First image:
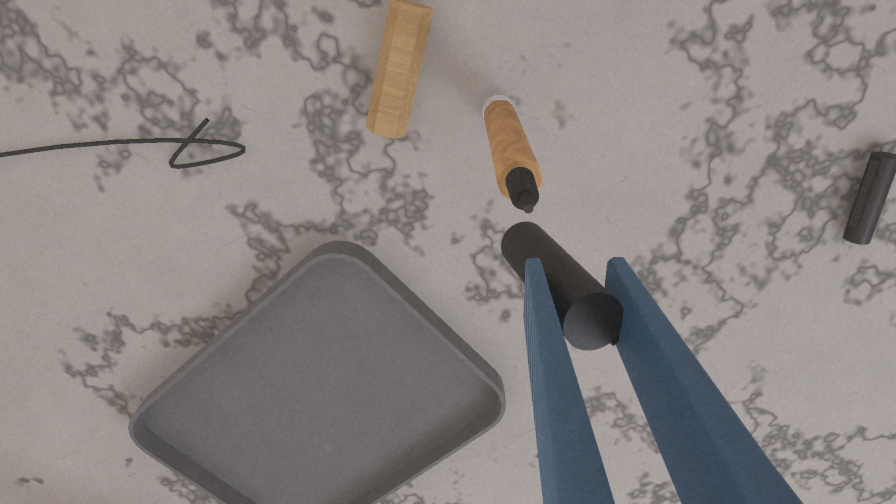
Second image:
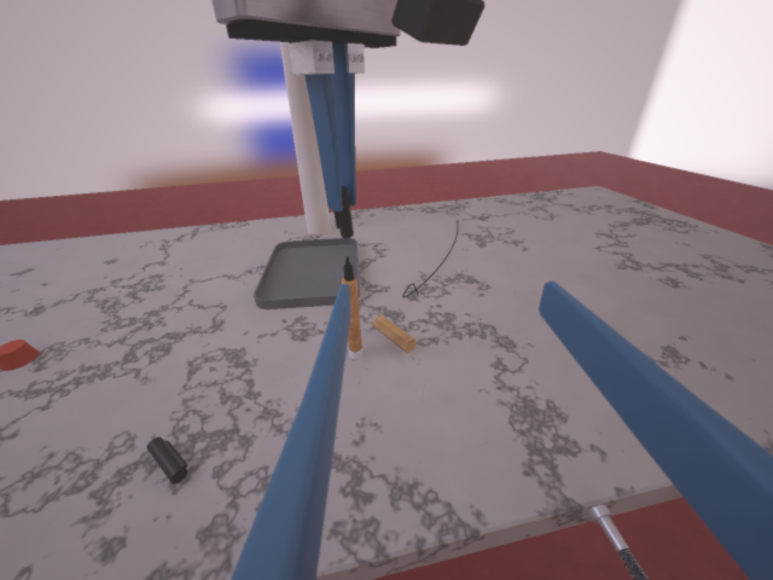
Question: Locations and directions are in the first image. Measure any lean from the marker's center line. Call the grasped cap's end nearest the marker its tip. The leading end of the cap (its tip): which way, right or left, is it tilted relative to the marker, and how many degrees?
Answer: Left, 12°
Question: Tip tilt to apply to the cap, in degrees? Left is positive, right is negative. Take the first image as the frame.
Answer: -12°
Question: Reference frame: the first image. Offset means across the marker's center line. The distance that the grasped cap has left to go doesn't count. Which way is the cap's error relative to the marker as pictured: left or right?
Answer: Left
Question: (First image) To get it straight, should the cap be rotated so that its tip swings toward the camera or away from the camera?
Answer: Toward the camera
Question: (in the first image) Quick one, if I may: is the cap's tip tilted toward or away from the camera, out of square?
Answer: Away
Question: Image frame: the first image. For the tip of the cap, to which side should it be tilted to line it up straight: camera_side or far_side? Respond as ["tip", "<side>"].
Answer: ["tip", "camera_side"]
